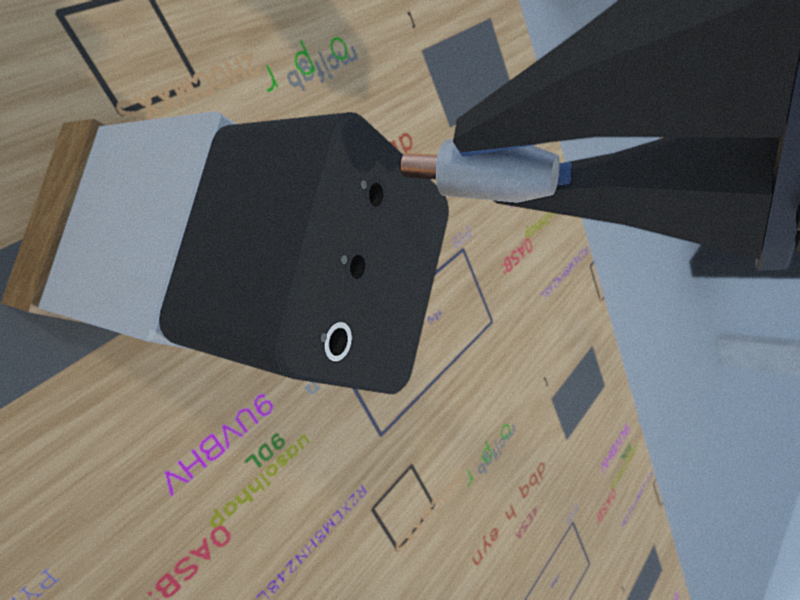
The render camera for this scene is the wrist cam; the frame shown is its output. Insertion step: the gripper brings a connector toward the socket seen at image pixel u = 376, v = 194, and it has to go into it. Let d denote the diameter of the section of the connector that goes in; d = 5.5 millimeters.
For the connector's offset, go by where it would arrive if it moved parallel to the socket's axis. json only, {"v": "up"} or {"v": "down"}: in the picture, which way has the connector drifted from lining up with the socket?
{"v": "up"}
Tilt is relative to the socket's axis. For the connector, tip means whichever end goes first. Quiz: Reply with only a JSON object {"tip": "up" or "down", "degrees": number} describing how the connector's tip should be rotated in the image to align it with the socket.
{"tip": "down", "degrees": 4}
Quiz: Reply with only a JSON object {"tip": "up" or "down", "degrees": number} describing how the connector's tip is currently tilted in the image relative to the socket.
{"tip": "up", "degrees": 4}
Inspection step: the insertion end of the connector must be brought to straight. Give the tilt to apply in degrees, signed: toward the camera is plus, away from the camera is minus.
-8°
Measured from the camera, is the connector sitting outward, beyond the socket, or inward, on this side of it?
Inward
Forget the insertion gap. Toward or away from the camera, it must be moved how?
Away from the camera
